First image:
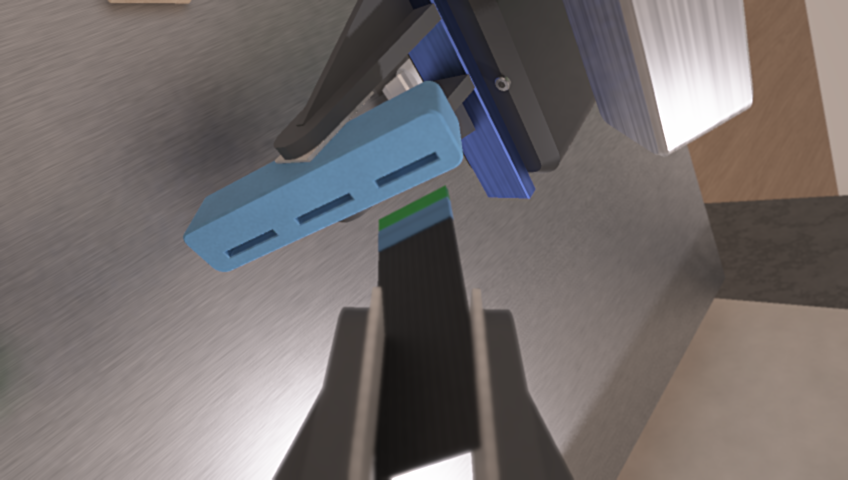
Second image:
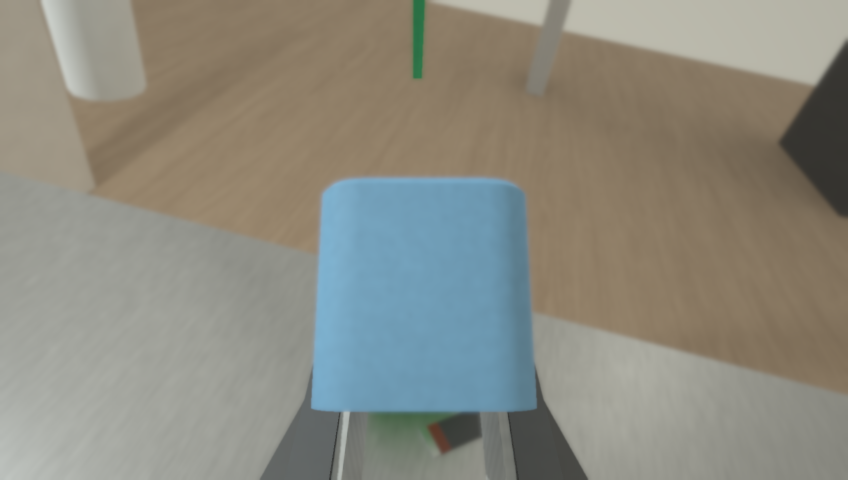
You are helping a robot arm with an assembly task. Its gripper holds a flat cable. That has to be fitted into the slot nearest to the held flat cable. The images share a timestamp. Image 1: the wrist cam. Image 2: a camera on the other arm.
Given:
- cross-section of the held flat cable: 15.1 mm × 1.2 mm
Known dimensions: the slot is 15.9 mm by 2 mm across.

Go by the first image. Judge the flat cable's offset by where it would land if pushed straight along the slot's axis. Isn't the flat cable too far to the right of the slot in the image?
Yes
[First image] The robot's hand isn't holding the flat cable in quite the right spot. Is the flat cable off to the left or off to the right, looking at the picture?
It's off to the right.
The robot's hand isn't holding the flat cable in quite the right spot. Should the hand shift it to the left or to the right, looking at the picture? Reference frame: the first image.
It should shift it to the left.
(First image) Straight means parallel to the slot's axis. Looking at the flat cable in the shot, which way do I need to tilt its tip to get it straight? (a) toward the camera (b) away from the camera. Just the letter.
a
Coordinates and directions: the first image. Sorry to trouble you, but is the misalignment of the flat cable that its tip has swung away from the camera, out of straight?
Yes
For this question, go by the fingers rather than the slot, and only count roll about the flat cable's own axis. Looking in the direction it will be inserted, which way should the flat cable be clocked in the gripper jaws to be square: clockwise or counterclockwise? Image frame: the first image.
Clockwise
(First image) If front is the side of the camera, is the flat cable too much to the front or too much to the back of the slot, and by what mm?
Too much to the front, 3.6 mm.
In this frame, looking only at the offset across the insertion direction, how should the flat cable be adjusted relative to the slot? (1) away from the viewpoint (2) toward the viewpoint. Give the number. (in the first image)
1
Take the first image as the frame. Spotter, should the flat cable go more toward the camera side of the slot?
No
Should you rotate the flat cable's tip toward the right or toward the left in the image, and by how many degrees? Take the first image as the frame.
Toward the right, 2.8°
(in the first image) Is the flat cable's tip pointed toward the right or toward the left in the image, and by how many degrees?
Toward the left, 2.8°
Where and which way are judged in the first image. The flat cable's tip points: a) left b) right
a
